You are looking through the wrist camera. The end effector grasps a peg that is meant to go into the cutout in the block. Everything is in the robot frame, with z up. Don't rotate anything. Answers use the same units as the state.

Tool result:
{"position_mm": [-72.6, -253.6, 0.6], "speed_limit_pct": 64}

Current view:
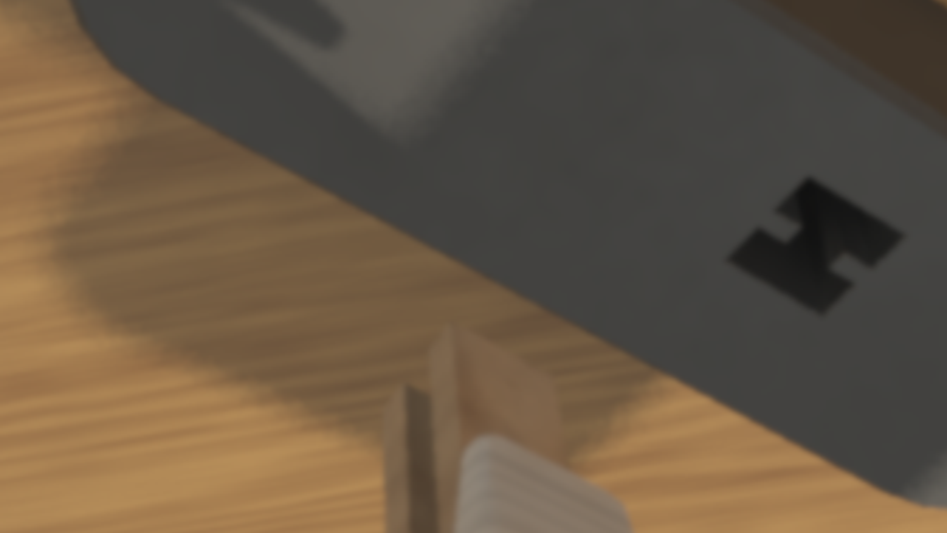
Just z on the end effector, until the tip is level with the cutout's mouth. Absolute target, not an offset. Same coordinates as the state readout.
[-72.6, -253.6, -13.7]
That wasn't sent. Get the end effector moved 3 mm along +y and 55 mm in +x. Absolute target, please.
[-17.6, -250.6, 0.6]
